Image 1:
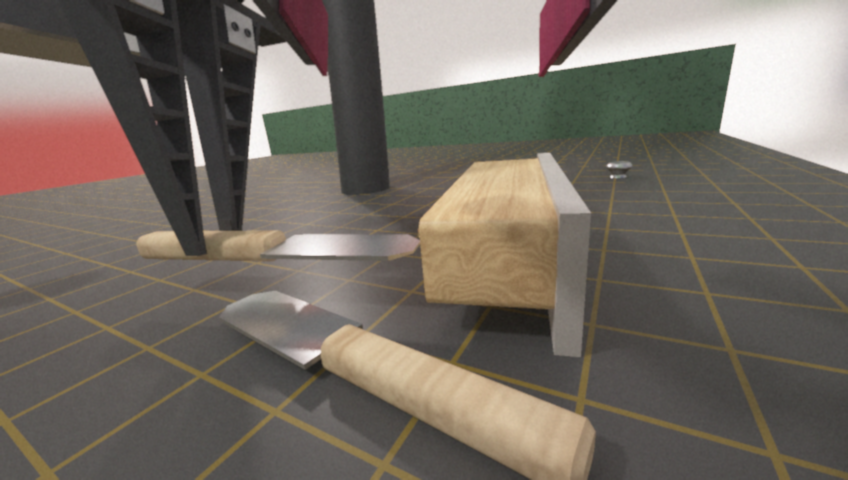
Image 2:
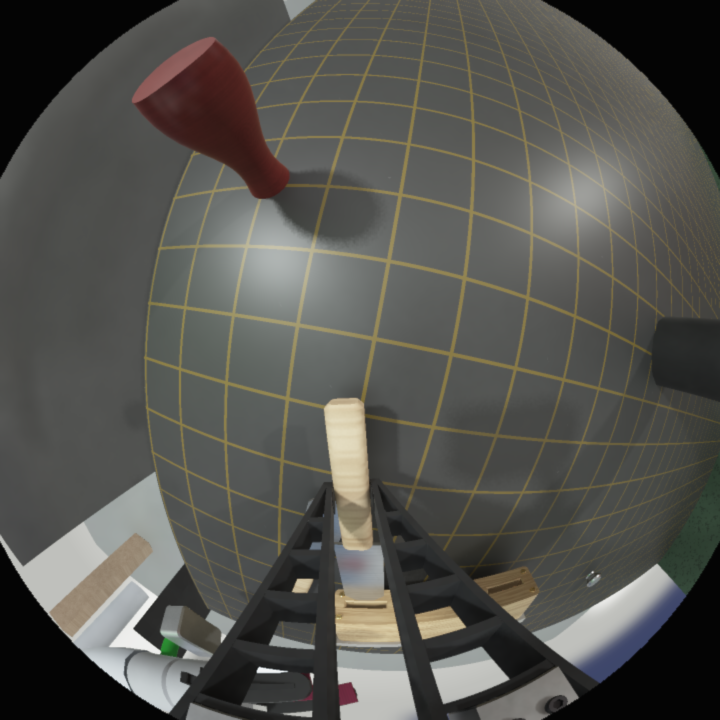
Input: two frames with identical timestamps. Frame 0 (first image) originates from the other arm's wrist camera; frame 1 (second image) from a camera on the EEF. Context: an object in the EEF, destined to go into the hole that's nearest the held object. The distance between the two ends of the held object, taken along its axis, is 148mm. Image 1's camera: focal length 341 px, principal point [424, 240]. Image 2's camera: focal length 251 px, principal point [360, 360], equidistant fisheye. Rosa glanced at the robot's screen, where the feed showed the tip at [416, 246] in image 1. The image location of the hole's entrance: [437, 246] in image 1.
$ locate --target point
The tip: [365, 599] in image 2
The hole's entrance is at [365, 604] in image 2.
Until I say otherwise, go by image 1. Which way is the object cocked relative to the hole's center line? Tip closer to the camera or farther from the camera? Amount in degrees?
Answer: 0 degrees
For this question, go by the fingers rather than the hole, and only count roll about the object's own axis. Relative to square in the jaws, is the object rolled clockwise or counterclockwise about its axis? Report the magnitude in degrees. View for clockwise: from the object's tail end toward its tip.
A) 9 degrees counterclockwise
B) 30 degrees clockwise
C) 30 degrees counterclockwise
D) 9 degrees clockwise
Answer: D
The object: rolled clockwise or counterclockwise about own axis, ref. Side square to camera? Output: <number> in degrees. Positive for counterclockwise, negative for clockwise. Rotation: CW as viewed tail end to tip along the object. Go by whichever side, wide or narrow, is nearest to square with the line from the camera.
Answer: -21
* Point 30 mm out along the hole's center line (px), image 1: [370, 246]
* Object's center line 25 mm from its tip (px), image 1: [361, 246]
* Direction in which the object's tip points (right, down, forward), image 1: [0.96, 0.00, -0.27]
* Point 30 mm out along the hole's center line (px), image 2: [363, 585]
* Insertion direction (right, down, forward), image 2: [0.06, 0.99, 0.12]
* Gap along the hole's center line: 8.9 mm
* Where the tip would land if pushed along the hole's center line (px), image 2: [365, 604]
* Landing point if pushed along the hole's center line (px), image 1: [437, 246]
